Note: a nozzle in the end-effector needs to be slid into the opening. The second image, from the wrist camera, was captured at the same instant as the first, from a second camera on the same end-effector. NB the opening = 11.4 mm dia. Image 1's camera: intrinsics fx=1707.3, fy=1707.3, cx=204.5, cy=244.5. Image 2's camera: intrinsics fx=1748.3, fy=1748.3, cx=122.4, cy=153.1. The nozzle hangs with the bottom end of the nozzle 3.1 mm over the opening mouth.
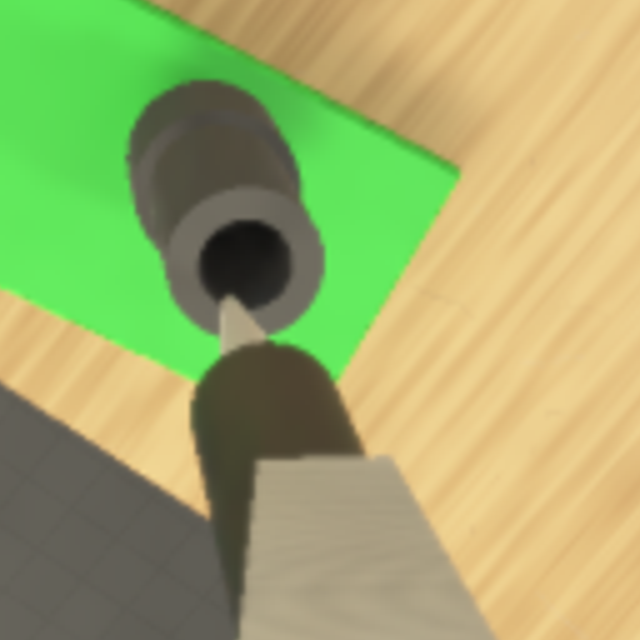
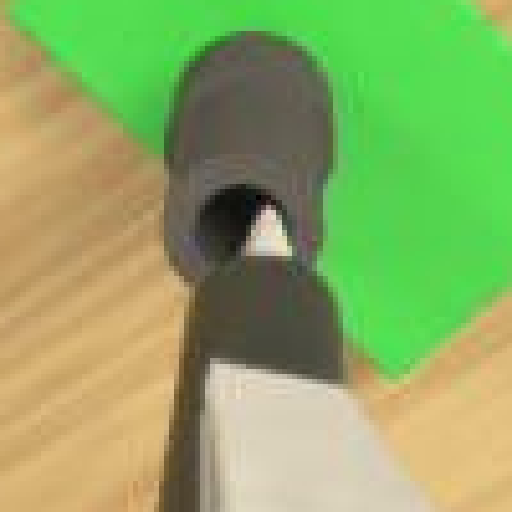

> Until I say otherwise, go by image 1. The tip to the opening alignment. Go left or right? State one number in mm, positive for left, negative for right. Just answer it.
-3.3
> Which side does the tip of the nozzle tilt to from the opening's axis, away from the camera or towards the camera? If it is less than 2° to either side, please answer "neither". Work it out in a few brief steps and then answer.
If it were straight, the nozzle would be seen about 20° from end-on
It's seen about 20° from end-on
Its back end leans 20 - 20 = 0°
Answer: neither
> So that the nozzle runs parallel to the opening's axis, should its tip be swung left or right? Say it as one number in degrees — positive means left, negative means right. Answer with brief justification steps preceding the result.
Tip at (229, 304)
30 mm back along its center line: (262, 403)
If it were straight, that would be at (261, 402)
The difference has a component of 0.0 px left
At about 9.96 px/mm, that's 0.0 / 9.96 = 0.0 mm
Its back end leans asin(0.0 / 30) = 0° that way
Answer: 0
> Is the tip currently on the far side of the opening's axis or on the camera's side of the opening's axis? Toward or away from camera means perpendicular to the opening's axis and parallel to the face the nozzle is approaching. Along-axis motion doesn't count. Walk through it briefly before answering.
Image 1: tip at (229, 304), opening at (245, 265)
Image 2: tip at (268, 215), opening at (241, 230)
Let g be the gap along the axis, d the offset away from image 1's camera, and s the offset to the right in image 1
s ≈ -3.3 mm
In image 1 it looks 3.6 mm out along the axis: 0.33 g + 0.94 d + 0.02 s = 3.6
In image 2 it looks -2.0 mm out along the axis: 0.34 g - 0.93 d + 0.12 s = -2.0
Solving: g = 3.0 mm, d = 2.8 mm
Answer: far side
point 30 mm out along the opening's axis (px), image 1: (280, 355)
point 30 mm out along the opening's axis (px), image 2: (232, 332)
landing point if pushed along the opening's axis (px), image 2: (269, 207)
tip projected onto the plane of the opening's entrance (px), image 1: (226, 295)
